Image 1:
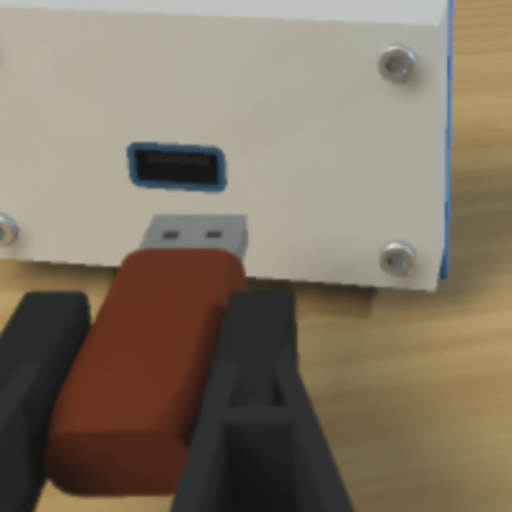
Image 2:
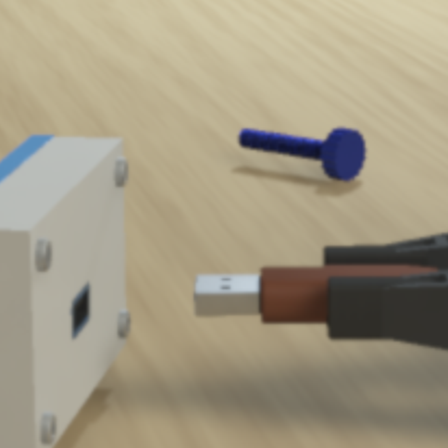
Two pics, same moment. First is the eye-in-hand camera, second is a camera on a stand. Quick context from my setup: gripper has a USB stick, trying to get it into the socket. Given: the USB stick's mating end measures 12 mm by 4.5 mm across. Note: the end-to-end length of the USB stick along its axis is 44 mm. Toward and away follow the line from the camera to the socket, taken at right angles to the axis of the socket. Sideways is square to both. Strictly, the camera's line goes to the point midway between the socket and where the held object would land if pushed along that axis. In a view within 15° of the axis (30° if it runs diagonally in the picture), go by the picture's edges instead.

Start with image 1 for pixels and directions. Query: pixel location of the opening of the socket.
(176, 167)
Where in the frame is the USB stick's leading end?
(201, 229)
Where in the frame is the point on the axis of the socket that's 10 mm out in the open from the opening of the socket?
(152, 197)
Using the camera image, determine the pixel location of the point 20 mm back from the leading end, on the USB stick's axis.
(170, 314)
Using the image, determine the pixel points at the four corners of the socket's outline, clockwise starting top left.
(134, 148), (217, 153), (219, 185), (137, 180)
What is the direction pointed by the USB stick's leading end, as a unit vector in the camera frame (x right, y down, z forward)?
[-0.01, -0.37, 0.93]
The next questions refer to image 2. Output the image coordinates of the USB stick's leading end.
(194, 295)
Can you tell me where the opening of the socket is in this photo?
(80, 310)
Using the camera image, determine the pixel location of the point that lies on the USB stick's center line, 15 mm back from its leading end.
(277, 294)
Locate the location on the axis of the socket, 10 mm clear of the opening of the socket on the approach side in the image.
(135, 312)
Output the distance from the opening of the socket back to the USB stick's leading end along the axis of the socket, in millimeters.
19.1
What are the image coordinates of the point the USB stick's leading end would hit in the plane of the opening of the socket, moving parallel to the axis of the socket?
(93, 291)
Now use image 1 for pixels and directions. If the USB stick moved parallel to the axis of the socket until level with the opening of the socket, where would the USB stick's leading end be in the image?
(242, 166)
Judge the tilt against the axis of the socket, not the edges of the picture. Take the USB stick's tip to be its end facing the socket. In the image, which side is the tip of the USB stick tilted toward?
Left
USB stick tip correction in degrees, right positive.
7
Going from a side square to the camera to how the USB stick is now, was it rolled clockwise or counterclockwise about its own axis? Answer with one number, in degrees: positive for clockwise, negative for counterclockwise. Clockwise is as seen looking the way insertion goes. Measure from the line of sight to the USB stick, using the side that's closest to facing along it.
-21
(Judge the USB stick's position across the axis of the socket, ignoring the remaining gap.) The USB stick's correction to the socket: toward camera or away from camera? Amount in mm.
Away from camera, 6.6 mm.
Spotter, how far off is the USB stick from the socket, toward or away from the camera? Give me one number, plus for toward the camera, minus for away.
+6.6 mm
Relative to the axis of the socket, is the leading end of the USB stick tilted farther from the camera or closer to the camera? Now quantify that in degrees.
5° farther
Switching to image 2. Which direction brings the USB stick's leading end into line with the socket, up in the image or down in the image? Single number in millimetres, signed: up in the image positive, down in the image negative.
-3.6
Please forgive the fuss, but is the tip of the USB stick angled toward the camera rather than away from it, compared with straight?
Yes
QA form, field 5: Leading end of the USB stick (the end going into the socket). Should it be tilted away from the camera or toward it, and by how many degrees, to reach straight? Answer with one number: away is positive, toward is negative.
8°
